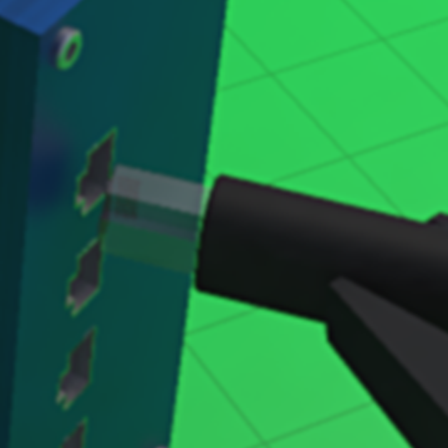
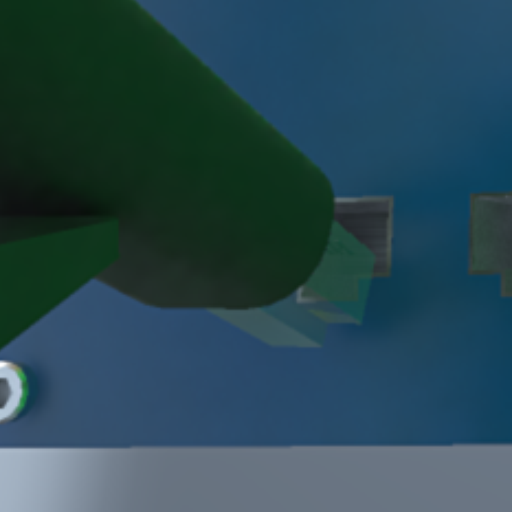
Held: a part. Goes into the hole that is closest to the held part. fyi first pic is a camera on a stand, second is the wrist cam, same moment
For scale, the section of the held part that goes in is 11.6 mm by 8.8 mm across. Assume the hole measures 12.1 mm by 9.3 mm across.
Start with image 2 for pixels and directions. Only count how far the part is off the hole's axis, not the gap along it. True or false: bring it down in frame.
False

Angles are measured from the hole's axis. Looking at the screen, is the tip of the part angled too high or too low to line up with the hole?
Too low

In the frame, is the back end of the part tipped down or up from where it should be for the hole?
up

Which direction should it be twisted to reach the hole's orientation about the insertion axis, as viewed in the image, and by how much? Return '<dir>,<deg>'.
counterclockwise,2

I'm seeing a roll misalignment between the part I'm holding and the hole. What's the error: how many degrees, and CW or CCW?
2° CW

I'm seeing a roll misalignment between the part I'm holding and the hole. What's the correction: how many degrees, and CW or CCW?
2° CCW

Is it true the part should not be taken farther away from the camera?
No

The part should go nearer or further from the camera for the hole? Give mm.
Further, 1.1 mm.

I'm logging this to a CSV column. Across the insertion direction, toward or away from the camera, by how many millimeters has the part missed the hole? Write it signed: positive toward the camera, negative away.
1.1
